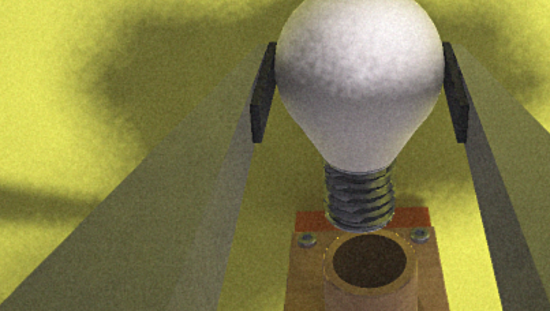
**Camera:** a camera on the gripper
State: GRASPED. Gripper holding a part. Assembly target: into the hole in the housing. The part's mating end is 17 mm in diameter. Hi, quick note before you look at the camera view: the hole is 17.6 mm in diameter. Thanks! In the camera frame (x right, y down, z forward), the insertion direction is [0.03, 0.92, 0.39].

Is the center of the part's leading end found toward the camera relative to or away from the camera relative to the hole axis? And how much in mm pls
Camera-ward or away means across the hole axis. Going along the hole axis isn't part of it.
away, 3 mm
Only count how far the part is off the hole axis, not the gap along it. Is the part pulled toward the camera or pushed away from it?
pushed
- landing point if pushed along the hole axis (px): (361, 252)
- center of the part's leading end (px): (359, 210)
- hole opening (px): (369, 259)
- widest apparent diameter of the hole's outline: 74 px
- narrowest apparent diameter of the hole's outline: 54 px
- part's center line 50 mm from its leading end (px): (359, 12)
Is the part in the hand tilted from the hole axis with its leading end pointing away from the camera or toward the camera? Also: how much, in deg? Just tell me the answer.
0°
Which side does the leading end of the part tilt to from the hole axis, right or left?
left
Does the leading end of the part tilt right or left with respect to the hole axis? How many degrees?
left, 2°
